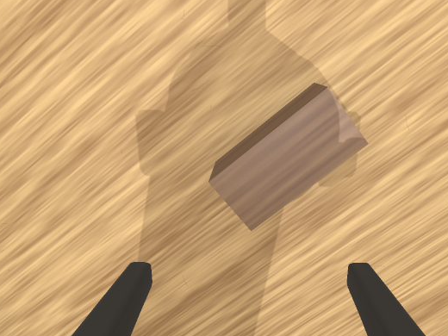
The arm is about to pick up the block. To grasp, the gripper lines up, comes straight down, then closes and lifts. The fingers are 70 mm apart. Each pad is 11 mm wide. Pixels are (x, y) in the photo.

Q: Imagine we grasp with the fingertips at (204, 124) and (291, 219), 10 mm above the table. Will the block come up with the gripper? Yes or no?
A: Yes
